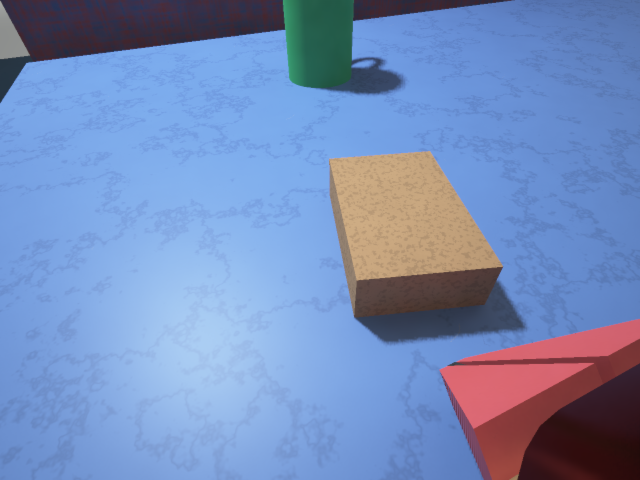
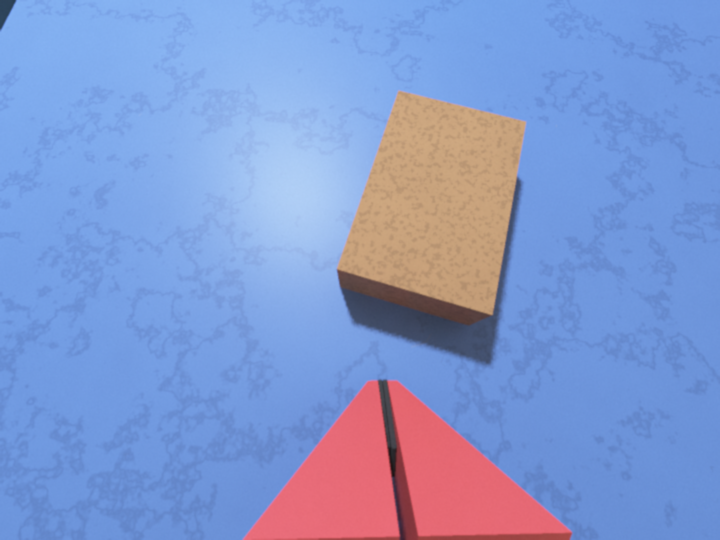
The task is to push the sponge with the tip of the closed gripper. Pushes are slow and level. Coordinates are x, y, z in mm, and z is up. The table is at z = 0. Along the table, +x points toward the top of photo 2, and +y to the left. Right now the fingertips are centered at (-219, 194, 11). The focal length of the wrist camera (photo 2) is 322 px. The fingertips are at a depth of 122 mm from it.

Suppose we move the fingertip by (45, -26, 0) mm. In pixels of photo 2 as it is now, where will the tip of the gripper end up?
(440, 278)

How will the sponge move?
It slides, and turns counterclockwise by about 10° (seen from above).
